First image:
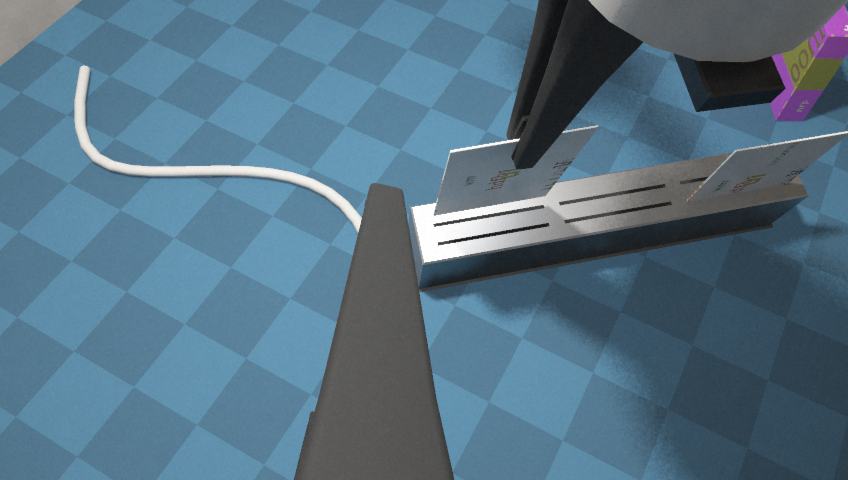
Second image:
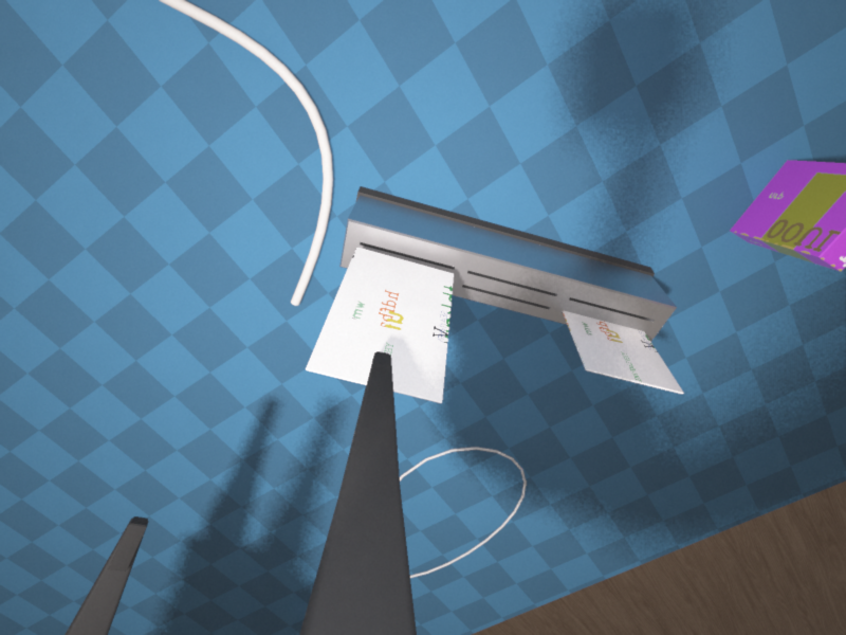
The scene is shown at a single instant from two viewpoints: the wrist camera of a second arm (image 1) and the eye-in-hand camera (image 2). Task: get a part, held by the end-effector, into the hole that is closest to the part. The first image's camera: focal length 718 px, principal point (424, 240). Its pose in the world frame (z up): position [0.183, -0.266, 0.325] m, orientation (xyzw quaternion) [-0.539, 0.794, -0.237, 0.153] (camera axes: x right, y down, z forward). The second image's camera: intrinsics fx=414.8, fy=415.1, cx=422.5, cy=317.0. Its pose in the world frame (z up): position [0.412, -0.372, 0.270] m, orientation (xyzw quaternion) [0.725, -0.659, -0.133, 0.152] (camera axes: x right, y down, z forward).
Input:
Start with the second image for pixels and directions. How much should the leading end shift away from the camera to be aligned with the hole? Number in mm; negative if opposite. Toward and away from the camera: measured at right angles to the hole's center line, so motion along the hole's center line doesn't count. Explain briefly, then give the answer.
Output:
The second image: leading end at (405, 260), hole at (407, 256)
The first image: leading end at (489, 205), hole at (489, 215)
Let g be the gap along the axis, d the offset away from the second image's camera, and s the offset to the right in the second image
s ≈ -0.6 mm
In the second image it looks 2.8 mm out along the axis: 0.45 g + 0.89 d = 2.8
In the first image it looks 4.7 mm out along the axis: 0.41 g - 0.73 d + 0.54 s = 4.7
Solving: g = 9.4 mm, d = -1.6 mm
Answer: 1.6

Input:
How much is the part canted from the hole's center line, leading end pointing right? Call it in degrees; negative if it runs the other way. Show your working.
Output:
Leading end at (405, 260)
50 mm back along its center line: (390, 323)
If it were straight, that would be at (396, 313)
The difference has a component of 4.2 px left
At about 2.25 px/mm, that's 4.2 / 2.25 = 1.9 mm
Its rear end leans asin(1.9 / 50) = 2° that way, so its leading end points right
Answer: 2

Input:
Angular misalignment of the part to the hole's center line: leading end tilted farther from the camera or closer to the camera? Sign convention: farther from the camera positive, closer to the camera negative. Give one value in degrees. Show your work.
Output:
Leading end at (405, 260)
50 mm back along its center line: (390, 323)
If it were straight, that would be at (396, 313)
The difference has a component of 11.9 px farther from the camera
At about 1.82 px/mm, that's 11.9 / 1.82 = 6.5 mm
Its rear end leans asin(6.5 / 50) = 7° that way, so its leading end points closer to the camera
Answer: -7

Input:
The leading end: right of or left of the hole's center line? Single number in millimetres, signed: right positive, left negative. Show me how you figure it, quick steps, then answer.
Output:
Leading end at (405, 260), hole at (407, 256)
Gap along the axis ≈ 9.4 mm
Pushed straight in, it lands at (407, 253)
Its miss has a component of 1.1 px left
Scale that way ≈ 1.79 px/mm
Offset = 1.1 / 1.79 = 0.6 mm
Answer: -0.6
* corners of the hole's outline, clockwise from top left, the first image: (434, 223), (542, 204), (543, 208), (434, 227)
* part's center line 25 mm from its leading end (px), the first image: (498, 189)
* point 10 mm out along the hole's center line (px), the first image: (492, 207)
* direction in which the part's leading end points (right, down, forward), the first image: [-0.06, 0.23, 0.97]
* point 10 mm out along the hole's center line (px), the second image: (406, 264)
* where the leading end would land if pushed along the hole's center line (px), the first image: (486, 213)
